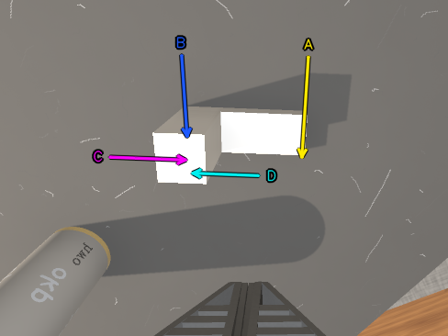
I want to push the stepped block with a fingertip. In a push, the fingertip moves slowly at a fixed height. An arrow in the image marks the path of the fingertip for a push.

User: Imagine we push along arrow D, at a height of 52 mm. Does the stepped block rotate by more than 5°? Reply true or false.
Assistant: true
